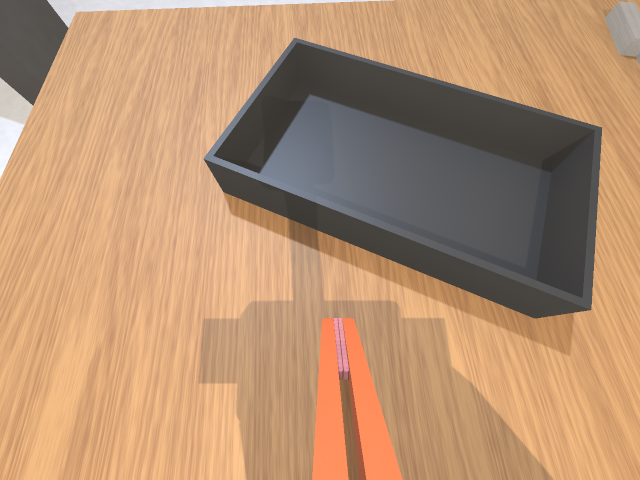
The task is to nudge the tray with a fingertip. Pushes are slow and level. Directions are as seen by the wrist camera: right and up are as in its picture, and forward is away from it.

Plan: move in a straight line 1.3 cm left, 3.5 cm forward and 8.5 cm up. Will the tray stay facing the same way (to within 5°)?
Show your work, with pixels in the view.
The push goes from (337, 321) to (314, 177).
In the view, it goes mostly up.
The center of mass is at (397, 168).
The push's line passes left of the center of mass.
Pushing up, left of the center of mass, turns it clockwise.
Answer: No.

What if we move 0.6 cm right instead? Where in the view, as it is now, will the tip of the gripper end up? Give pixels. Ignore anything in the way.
(348, 321)

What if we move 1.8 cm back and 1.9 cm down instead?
(340, 375)

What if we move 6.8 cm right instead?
(464, 321)

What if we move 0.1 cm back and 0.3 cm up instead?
(337, 316)
